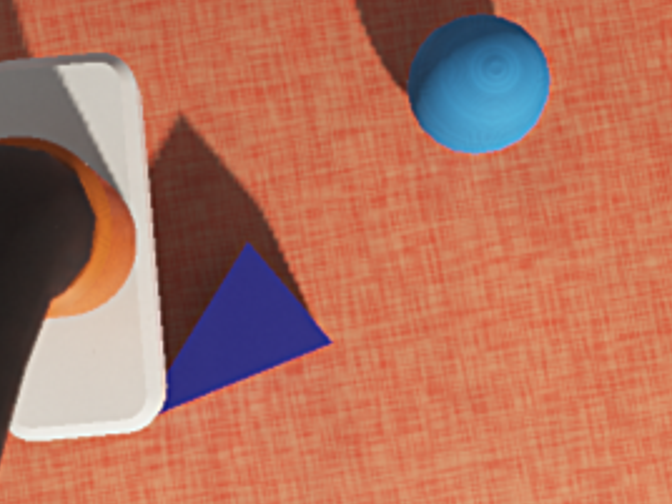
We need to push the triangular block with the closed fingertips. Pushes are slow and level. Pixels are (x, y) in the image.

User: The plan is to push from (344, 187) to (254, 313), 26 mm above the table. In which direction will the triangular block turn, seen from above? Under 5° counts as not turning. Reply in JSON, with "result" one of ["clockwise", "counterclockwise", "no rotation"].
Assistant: {"result": "no rotation"}

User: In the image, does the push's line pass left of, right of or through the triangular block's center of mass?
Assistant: Through it

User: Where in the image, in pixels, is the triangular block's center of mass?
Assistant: (239, 333)

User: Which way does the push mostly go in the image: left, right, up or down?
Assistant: down
